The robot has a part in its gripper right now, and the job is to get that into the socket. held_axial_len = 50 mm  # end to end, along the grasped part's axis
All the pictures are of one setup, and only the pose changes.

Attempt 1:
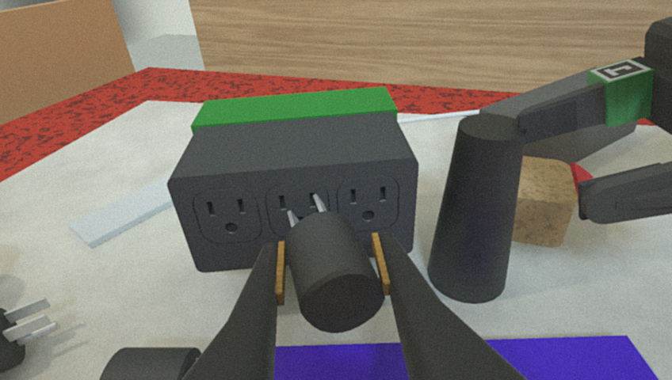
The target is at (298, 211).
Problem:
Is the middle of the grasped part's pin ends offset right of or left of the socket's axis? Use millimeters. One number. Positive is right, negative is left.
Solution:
5.5

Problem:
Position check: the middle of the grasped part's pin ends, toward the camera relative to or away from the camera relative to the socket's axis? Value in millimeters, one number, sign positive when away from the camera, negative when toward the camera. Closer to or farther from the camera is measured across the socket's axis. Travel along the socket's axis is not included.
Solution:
0.2

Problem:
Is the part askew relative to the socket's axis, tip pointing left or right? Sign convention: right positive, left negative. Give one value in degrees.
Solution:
-11

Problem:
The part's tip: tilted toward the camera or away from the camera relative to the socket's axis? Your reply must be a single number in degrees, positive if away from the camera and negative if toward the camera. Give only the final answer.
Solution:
1

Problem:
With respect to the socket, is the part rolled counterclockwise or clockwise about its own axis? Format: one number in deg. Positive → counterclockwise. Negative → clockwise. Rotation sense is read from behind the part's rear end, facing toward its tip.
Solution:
26

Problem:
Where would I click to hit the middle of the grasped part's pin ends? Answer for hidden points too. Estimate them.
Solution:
(311, 214)

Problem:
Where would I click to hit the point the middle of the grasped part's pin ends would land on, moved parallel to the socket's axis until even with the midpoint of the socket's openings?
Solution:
(311, 211)

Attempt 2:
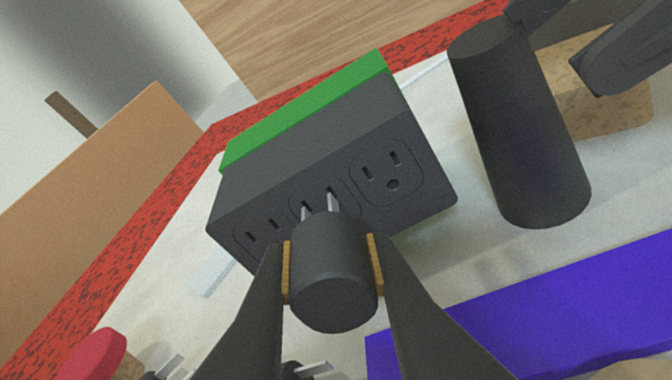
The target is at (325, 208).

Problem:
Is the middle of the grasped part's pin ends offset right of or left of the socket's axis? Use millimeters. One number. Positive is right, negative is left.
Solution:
0.1

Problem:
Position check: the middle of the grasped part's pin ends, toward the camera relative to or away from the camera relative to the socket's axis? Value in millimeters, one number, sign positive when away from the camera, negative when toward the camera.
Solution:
0.0

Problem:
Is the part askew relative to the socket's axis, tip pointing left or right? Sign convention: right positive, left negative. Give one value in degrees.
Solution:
0

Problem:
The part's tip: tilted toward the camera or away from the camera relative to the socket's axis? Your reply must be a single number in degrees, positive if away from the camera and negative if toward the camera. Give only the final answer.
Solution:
0

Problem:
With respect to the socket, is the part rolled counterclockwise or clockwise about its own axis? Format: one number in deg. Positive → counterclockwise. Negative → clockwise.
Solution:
0

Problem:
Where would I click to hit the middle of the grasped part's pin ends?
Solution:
(326, 212)

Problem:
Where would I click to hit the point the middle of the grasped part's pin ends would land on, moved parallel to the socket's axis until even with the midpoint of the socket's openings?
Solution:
(325, 208)

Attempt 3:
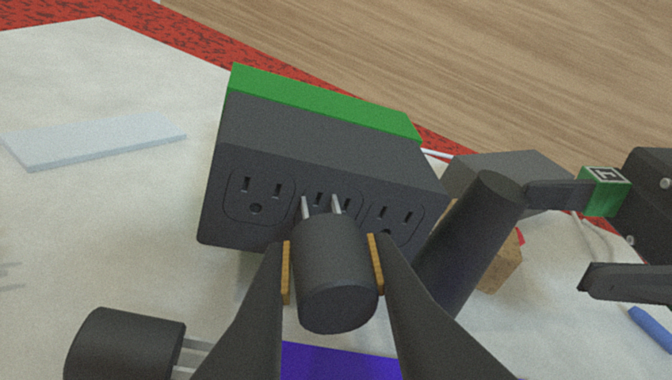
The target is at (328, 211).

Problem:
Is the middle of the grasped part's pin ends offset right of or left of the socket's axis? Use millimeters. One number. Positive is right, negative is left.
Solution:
-4.2

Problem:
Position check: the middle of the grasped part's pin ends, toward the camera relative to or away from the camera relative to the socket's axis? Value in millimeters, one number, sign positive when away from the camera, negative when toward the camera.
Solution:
-2.6

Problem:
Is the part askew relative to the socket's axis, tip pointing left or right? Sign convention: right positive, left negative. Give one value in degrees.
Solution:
-3

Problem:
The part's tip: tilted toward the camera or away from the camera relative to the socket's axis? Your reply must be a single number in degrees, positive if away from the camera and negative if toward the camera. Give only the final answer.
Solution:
-3

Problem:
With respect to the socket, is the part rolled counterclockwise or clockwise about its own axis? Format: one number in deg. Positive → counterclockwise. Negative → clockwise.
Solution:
17

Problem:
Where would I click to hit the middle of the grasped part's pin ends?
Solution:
(318, 209)

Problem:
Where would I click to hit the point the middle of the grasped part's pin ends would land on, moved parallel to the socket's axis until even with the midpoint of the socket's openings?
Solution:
(317, 208)

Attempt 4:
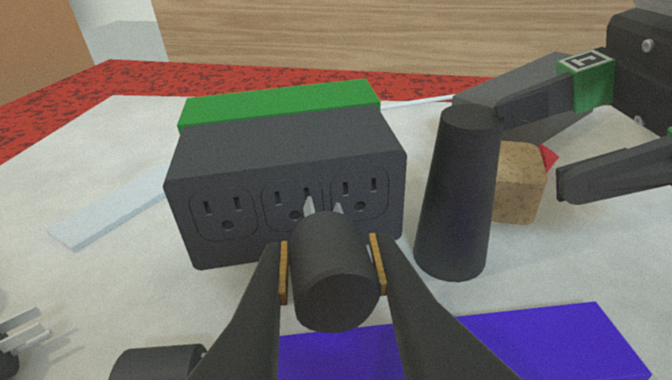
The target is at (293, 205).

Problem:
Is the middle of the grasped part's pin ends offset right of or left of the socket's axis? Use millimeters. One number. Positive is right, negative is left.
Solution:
9.5

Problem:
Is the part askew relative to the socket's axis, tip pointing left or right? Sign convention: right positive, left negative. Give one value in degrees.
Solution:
-1

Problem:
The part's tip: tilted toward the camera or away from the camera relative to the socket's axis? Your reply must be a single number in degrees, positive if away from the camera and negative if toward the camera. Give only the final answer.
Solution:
3

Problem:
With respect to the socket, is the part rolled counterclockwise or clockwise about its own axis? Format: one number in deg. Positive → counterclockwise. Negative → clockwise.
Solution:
-24

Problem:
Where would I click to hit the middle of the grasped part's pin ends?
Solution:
(317, 215)

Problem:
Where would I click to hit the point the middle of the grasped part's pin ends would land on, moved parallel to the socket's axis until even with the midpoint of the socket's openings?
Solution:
(314, 202)

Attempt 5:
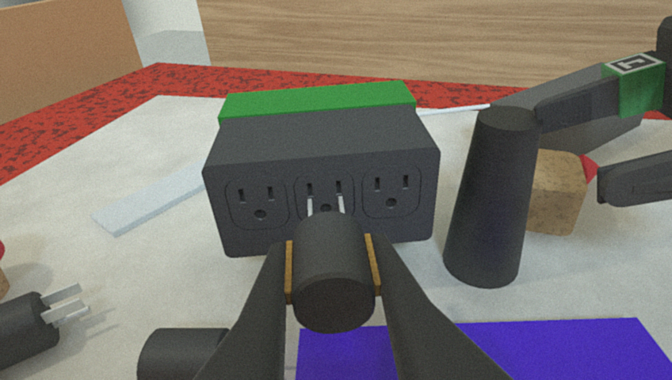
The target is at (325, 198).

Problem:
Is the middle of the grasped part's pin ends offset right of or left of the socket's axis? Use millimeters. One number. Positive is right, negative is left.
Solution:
0.0

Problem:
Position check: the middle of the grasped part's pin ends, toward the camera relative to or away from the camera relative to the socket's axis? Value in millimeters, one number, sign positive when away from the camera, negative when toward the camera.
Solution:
0.0

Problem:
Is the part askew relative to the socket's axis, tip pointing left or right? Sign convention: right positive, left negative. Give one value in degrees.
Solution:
0

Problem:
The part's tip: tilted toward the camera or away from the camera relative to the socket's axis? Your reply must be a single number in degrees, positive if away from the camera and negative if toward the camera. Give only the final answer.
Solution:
0

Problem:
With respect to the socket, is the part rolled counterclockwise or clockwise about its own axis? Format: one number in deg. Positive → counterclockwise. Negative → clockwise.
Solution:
0

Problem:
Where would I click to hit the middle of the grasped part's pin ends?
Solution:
(326, 212)

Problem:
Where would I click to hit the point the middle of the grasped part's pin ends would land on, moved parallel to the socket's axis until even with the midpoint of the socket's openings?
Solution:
(325, 198)

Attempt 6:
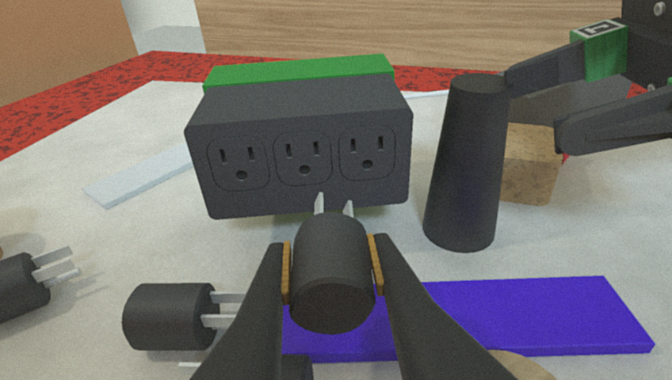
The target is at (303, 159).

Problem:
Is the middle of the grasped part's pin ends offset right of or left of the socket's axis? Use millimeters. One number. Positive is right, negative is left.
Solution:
10.0

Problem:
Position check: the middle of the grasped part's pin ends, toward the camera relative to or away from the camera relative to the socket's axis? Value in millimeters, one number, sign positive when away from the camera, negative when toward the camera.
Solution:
9.7

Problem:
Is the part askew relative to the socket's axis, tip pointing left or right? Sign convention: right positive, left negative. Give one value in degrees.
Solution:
2

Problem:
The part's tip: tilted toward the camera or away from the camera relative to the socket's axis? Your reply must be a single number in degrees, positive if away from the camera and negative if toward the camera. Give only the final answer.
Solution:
-3

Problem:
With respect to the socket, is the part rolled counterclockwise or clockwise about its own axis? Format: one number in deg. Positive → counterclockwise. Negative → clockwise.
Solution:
-24

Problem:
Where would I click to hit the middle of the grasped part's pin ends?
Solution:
(328, 210)

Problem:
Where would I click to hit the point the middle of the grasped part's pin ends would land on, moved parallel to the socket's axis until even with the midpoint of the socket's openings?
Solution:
(325, 175)

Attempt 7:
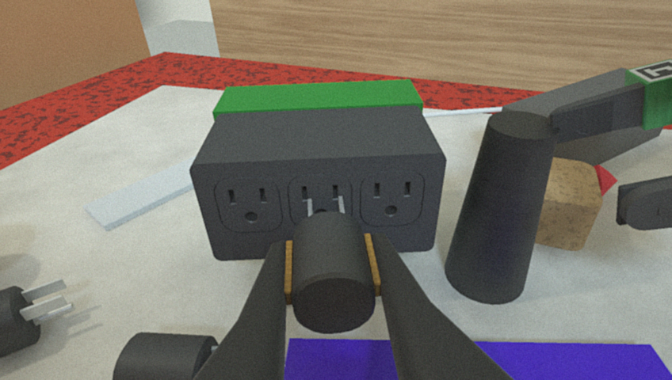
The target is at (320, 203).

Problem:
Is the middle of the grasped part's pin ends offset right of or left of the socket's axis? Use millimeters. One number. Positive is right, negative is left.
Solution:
2.4

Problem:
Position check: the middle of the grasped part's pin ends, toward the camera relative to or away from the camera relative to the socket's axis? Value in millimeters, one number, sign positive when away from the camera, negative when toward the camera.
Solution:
4.6

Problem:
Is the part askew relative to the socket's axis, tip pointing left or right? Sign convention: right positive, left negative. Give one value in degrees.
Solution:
-2

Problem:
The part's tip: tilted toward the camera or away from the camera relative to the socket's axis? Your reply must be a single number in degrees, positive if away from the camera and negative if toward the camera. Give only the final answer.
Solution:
1

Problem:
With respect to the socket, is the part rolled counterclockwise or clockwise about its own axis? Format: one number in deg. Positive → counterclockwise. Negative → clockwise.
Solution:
1

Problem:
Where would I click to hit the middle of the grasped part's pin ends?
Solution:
(326, 212)

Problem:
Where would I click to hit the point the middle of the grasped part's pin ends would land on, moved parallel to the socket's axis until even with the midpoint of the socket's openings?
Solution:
(326, 211)

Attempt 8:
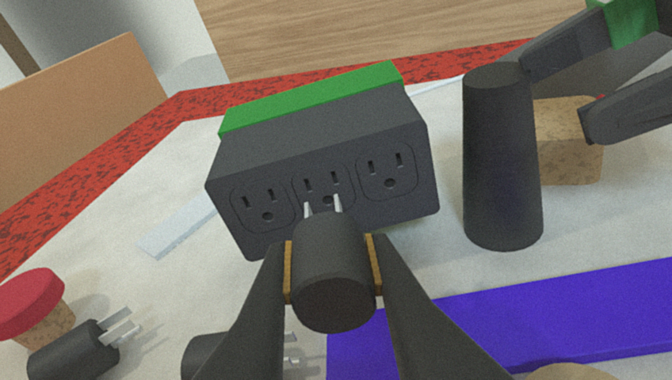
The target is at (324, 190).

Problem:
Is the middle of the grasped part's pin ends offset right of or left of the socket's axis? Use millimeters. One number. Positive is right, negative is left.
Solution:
0.0

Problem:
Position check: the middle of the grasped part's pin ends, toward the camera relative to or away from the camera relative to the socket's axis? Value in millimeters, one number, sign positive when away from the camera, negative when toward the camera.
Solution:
0.0

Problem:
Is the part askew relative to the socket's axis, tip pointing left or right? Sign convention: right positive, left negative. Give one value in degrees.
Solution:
0

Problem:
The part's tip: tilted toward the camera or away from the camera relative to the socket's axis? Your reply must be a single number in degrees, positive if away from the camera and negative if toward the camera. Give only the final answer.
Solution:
0

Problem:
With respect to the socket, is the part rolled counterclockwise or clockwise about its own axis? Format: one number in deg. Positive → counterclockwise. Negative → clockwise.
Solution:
0

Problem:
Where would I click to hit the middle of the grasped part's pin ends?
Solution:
(326, 212)

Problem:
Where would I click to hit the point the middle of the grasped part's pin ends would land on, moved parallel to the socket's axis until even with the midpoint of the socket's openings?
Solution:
(324, 190)
